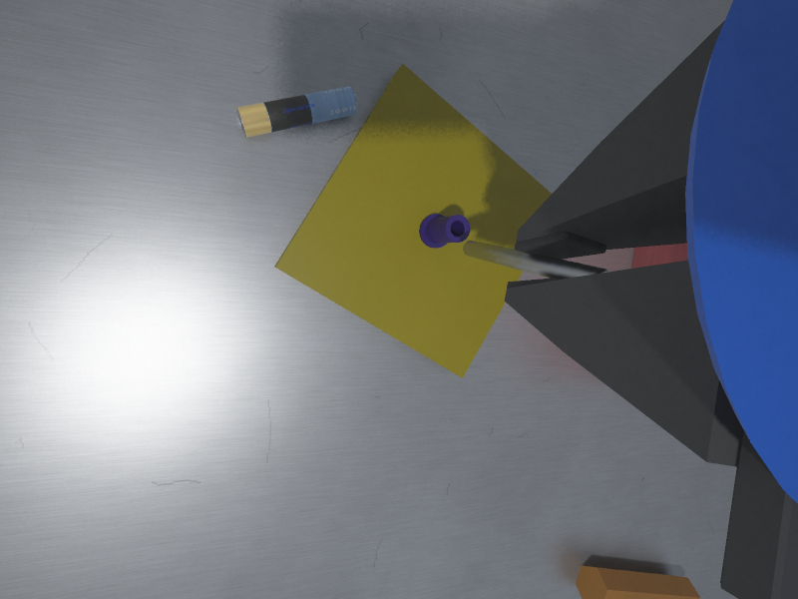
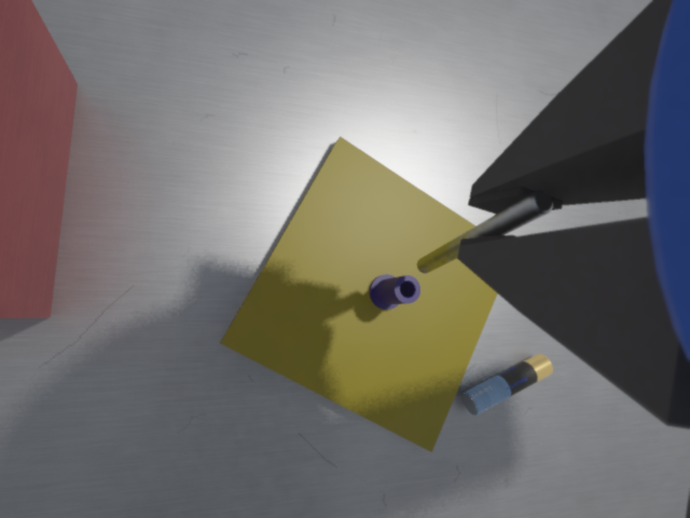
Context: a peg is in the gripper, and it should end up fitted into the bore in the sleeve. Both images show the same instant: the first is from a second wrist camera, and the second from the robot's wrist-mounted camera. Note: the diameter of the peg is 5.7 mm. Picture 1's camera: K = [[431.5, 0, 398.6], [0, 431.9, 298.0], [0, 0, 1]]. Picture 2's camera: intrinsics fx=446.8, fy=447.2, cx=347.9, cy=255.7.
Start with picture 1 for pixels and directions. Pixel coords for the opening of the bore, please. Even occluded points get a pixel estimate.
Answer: (458, 228)

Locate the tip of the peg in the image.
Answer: (468, 247)

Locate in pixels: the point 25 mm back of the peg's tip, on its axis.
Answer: (509, 257)

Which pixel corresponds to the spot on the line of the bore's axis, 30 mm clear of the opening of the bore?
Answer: (501, 224)

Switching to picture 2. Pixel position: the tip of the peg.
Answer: (423, 265)

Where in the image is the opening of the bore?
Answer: (407, 289)

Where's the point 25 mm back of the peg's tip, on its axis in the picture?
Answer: (459, 246)

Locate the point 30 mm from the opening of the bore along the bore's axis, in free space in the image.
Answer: (449, 284)

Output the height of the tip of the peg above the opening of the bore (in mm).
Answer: 11.4

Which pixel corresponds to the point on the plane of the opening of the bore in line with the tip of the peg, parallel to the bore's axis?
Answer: (409, 269)

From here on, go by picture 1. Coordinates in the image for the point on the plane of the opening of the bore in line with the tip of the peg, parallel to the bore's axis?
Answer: (454, 248)

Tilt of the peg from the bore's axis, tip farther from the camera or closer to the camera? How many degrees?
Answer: 1° closer

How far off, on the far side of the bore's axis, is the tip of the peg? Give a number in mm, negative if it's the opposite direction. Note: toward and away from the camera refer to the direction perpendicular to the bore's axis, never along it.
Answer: -1.9

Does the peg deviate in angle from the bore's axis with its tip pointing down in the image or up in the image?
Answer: up

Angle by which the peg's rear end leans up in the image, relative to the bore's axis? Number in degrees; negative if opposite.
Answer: -8

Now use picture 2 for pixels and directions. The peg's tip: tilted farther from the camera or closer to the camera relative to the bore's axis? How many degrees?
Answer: 1° farther
